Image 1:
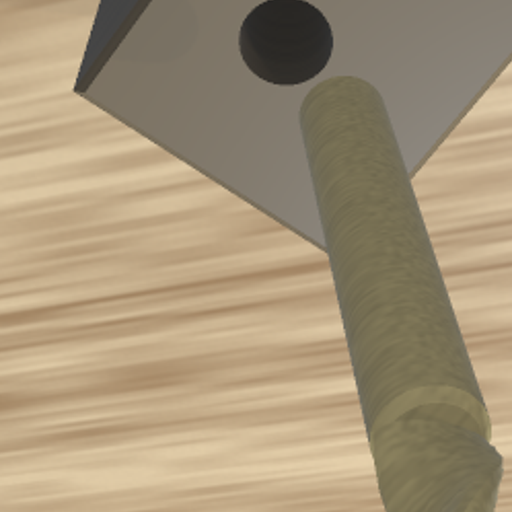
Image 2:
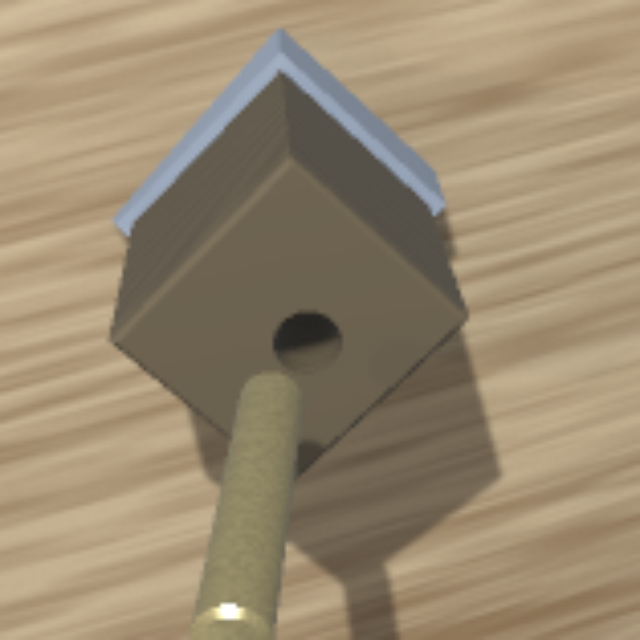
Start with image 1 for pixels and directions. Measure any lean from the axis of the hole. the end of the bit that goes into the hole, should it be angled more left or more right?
right
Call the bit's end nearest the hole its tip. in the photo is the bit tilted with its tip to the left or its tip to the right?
left
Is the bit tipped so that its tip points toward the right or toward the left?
Its tip points toward the left.
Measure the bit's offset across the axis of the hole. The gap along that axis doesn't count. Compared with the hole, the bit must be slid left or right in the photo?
Left
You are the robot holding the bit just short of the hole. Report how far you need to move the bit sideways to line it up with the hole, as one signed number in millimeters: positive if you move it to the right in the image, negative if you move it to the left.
-3.4 mm
